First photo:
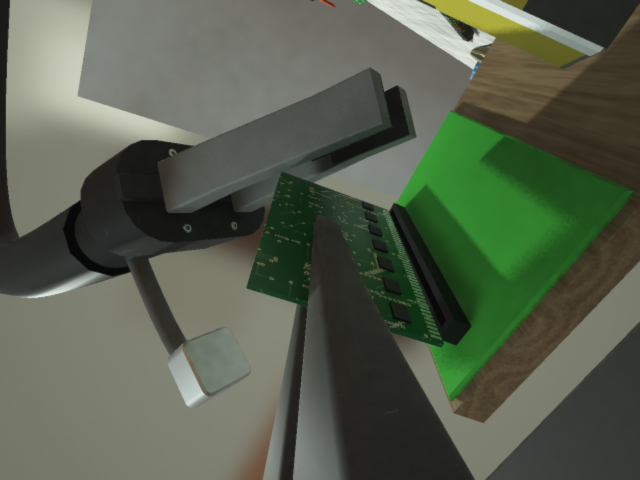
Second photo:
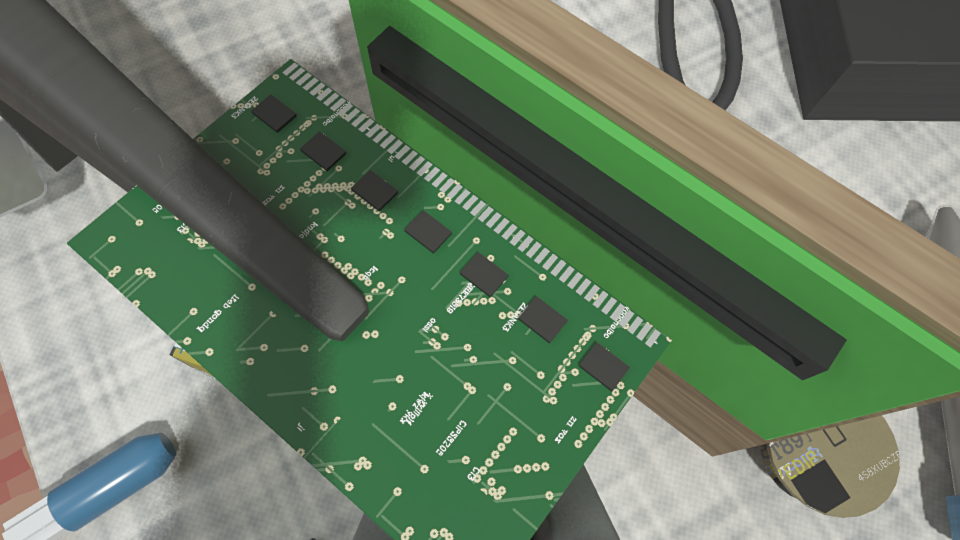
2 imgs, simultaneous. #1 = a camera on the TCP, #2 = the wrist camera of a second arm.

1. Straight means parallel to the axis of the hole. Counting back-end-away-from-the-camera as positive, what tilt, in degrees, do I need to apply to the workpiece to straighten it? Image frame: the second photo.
4 degrees
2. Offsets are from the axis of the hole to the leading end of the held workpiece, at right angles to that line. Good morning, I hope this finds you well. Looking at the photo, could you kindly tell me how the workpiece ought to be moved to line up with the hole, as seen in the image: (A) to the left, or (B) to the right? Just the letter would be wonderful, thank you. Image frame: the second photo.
B
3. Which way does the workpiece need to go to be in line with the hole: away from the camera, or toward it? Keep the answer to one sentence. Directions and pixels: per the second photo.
It needs to go toward the camera.
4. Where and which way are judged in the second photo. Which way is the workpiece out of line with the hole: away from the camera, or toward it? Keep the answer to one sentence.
It is out of line away from the camera.
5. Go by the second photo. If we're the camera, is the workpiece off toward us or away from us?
away from us
